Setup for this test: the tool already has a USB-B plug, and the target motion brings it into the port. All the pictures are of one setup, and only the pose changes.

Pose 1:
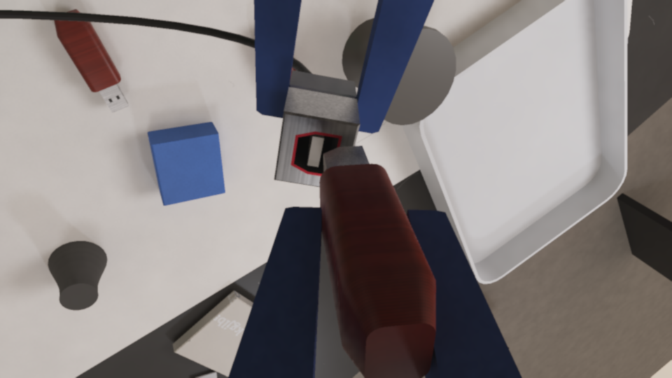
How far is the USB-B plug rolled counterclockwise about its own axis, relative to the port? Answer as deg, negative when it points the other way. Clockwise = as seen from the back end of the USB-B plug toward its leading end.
11
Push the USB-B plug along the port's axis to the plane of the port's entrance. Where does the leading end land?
(342, 158)
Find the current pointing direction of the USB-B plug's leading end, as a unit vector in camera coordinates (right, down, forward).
[-0.12, -0.52, 0.84]

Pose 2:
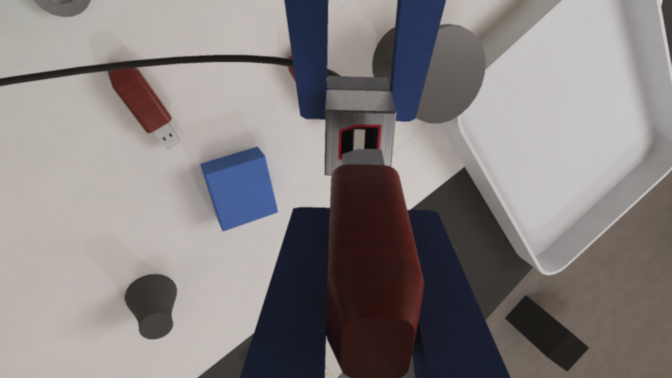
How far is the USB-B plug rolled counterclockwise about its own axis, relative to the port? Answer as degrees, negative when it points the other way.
0
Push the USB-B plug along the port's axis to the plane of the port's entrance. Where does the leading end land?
(359, 145)
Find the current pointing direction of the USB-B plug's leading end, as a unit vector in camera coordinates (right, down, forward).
[0.02, -0.49, 0.87]

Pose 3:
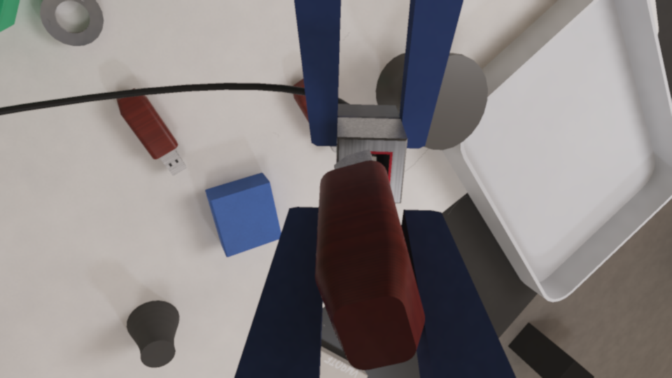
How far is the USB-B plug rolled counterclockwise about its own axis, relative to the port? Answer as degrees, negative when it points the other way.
18
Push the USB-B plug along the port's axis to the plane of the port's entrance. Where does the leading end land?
(355, 155)
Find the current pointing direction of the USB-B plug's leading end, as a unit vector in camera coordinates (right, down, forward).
[0.00, -0.43, 0.90]

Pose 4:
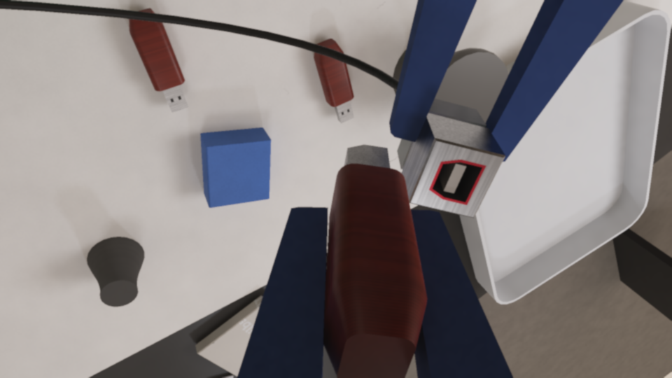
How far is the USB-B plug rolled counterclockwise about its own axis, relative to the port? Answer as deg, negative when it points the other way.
6
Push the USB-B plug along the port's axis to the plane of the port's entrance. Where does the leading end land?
(363, 158)
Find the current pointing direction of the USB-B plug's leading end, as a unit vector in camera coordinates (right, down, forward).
[0.03, -0.56, 0.83]

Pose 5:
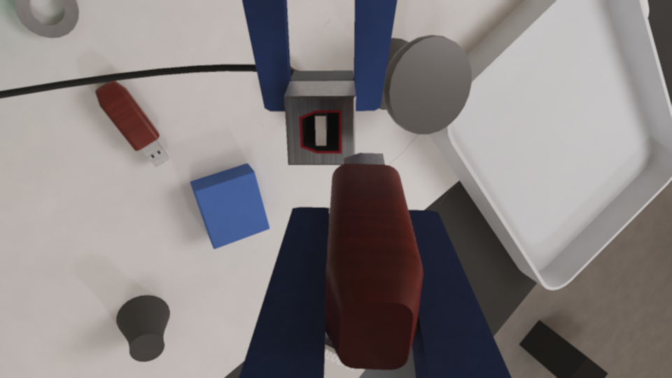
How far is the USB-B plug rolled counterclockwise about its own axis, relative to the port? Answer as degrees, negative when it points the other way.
-2
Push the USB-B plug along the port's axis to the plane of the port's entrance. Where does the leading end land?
(360, 152)
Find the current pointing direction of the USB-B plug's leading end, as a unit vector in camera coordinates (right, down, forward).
[0.03, -0.44, 0.90]

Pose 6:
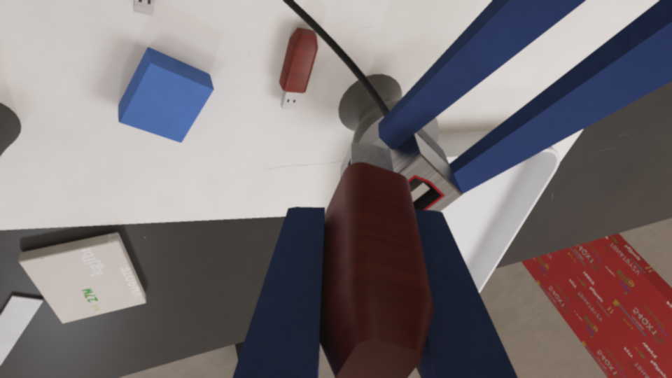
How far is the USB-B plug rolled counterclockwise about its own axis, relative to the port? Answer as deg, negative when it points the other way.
25
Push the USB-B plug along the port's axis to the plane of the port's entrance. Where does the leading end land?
(361, 138)
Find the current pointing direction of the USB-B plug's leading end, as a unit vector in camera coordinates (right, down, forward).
[0.02, -0.58, 0.81]

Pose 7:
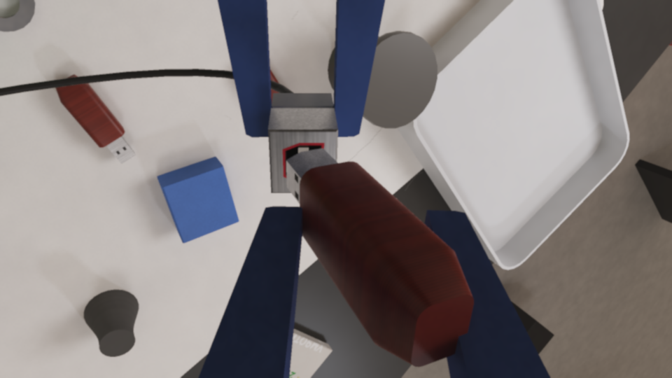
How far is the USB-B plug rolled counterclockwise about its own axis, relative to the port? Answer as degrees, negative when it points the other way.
0
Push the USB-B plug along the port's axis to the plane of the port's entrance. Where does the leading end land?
(303, 145)
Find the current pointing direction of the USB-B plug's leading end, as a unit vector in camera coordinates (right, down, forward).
[-0.40, -0.45, 0.80]

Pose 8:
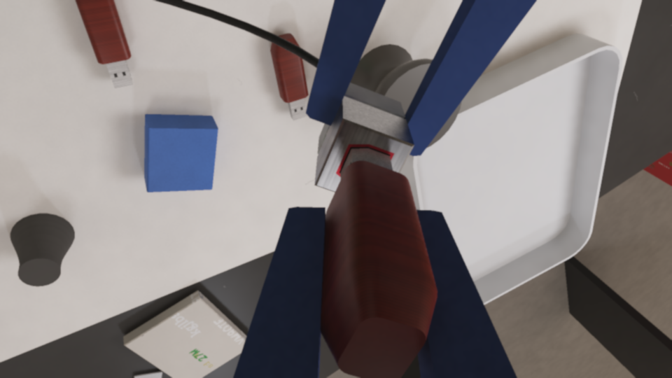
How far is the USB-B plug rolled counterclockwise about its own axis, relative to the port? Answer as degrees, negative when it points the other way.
0
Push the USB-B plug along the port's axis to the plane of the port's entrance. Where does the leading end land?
(363, 165)
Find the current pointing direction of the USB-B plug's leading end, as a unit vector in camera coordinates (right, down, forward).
[0.02, -0.50, 0.86]
